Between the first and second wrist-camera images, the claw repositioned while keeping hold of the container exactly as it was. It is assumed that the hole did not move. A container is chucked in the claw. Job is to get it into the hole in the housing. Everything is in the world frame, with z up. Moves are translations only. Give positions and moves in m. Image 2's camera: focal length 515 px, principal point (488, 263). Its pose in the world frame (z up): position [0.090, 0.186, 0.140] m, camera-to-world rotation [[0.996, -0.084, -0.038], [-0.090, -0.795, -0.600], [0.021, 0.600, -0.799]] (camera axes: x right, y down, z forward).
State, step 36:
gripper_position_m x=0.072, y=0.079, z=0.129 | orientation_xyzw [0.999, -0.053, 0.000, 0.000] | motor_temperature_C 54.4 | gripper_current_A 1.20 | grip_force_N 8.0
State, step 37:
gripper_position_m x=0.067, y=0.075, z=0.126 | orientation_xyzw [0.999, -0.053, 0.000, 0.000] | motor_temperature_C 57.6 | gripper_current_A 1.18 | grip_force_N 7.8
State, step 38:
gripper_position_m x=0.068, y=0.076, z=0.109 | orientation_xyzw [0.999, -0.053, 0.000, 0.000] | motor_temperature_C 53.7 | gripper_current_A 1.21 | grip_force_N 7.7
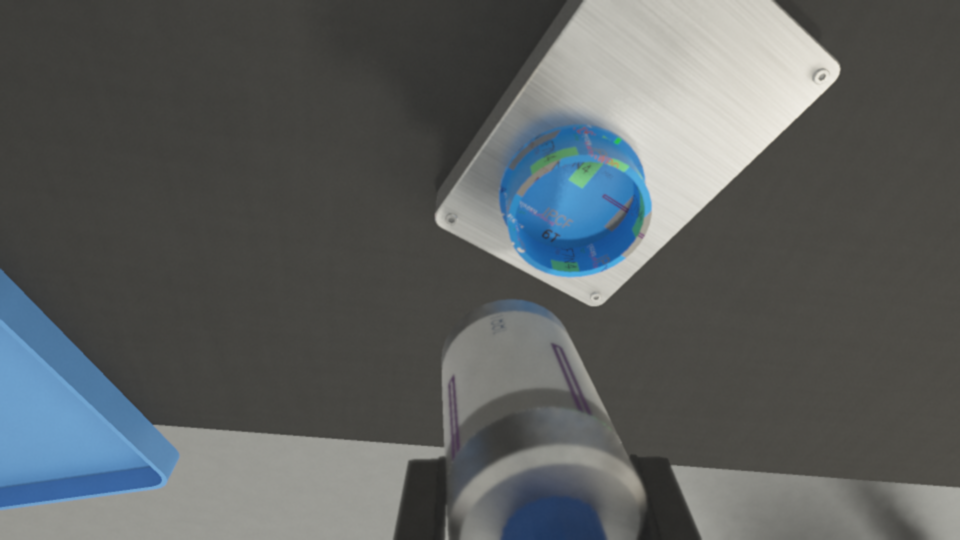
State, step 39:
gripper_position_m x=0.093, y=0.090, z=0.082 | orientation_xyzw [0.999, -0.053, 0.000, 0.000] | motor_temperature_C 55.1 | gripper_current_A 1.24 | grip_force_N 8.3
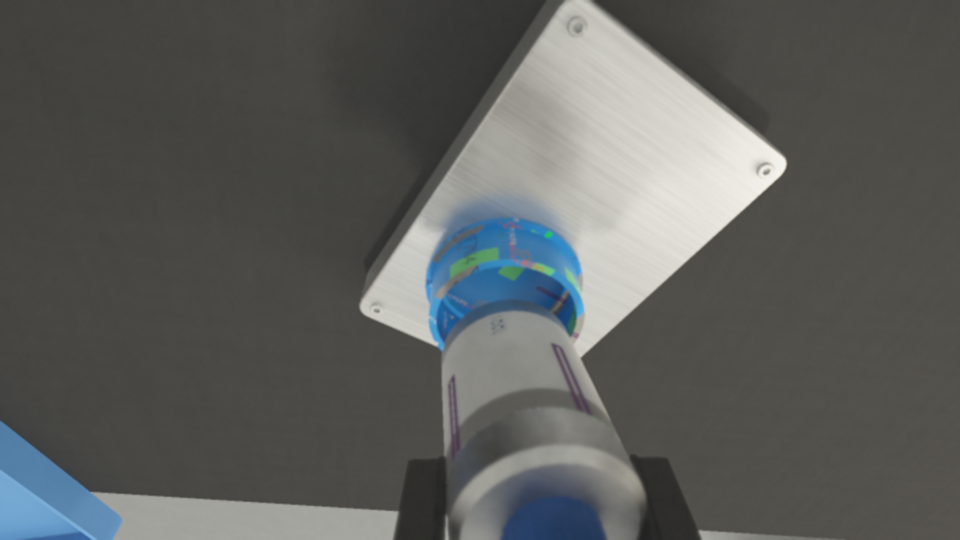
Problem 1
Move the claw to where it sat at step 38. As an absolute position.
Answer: x=0.068, y=0.076, z=0.109

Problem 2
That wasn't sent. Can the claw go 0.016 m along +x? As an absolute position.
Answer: x=0.109, y=0.090, z=0.082

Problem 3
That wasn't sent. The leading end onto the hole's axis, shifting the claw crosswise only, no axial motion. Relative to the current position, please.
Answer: x=0.001, y=0.006, z=0.000
